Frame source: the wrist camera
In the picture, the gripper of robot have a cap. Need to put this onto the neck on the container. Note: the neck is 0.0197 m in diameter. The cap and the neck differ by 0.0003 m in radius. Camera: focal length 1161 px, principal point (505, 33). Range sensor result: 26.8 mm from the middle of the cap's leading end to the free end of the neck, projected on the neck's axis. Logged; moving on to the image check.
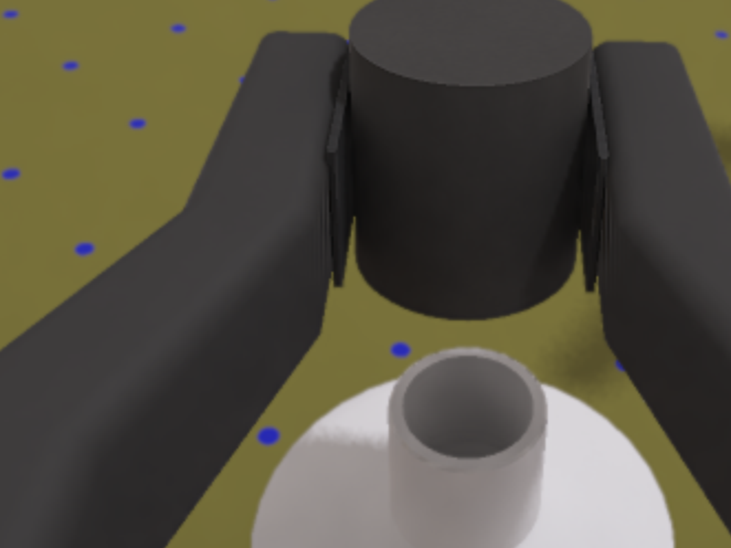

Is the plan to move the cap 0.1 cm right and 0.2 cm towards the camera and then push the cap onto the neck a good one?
Not yet. That move goes the wrong way. Swing the cap's tail end 5° towards the camera, pivoting on its leading end. Shift the cap 0.1 cm right and 0.2 cm away from the camera. Then guide it straight on.

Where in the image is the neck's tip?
(468, 404)

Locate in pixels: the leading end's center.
(466, 250)

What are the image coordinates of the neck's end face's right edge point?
(548, 406)

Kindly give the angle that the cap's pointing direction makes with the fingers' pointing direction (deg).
95°

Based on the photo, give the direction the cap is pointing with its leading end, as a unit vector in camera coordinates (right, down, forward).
[-0.03, 0.90, 0.43]

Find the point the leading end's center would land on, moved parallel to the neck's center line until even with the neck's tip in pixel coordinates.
(461, 419)

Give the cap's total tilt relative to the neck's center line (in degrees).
5°
